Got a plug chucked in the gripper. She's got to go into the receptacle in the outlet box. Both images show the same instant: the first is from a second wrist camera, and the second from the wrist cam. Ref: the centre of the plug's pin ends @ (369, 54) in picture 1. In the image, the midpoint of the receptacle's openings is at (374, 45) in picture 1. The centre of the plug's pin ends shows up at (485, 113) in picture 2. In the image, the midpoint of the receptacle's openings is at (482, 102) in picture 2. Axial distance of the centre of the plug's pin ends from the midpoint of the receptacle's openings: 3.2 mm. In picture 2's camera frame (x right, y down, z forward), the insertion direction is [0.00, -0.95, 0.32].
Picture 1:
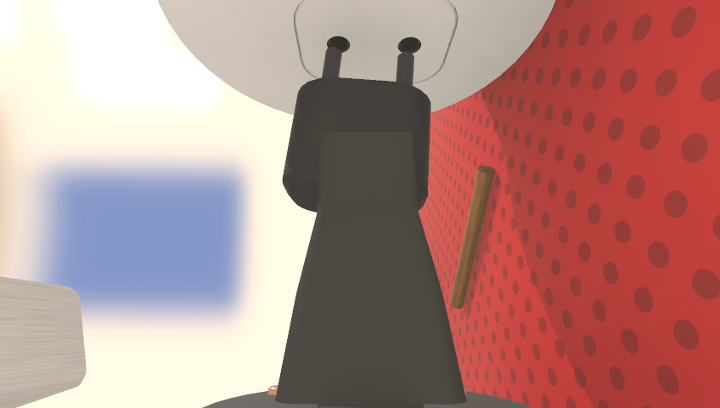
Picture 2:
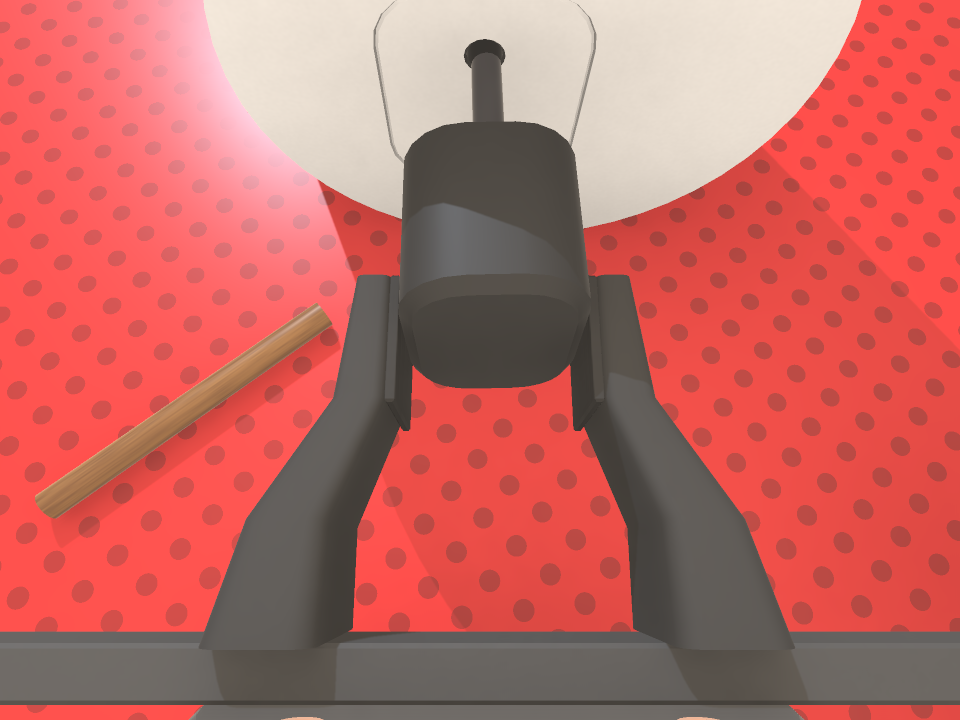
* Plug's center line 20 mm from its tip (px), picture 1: (363, 119)
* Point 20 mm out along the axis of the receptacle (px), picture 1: (374, 110)
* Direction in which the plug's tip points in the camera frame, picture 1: [0.09, -0.94, 0.34]
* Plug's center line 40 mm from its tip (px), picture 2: (493, 337)
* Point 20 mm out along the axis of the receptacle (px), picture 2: (483, 207)
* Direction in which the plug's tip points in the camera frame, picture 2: [-0.02, -0.91, 0.41]
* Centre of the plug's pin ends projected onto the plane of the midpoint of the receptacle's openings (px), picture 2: (485, 97)
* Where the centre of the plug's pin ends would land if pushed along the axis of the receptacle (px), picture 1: (369, 44)

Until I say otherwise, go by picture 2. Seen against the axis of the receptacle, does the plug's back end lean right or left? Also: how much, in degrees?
Right, 1°

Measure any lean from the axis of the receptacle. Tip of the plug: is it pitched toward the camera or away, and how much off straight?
Away, 5°

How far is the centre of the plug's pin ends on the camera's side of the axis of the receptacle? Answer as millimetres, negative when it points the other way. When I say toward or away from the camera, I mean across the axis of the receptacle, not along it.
1.1

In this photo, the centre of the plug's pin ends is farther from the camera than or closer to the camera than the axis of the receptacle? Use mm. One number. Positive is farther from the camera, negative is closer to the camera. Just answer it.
-1.1

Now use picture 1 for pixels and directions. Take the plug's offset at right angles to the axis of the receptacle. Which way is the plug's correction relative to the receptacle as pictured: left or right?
Right

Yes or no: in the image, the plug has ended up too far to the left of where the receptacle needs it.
Yes
